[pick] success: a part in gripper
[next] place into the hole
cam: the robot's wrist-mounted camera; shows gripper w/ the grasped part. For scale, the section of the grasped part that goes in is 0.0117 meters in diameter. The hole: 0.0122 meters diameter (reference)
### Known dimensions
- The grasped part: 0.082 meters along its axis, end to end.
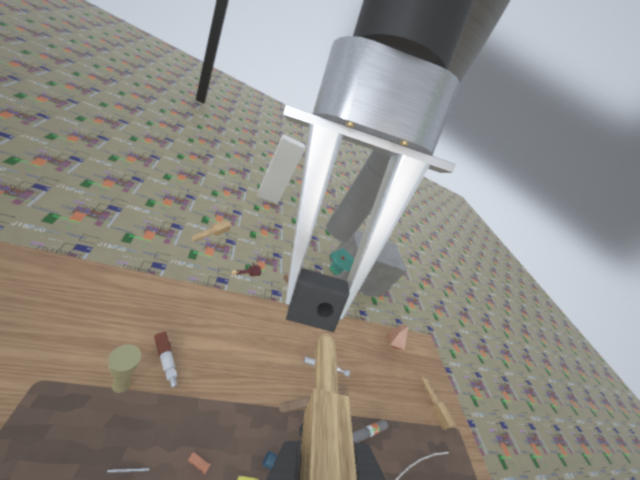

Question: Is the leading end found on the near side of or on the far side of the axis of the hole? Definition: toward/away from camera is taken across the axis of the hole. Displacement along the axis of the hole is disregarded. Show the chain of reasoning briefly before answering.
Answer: Leading end at (325, 336), hole at (325, 310)
Gap along the axis ≈ 24.1 mm
Pushed straight in, it lands at (325, 313)
Its miss has a component of 3.6 px to the far side
Scale that way ≈ 1.22 px/mm
Offset = 3.6 / 1.22 = 3.0 mm
Answer: far side
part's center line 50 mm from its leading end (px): (326, 411)
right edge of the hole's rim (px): (333, 309)
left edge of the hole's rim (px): (316, 310)
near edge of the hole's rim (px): (324, 302)
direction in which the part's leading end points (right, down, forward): [0.01, -0.33, 0.94]
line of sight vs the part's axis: 39 deg
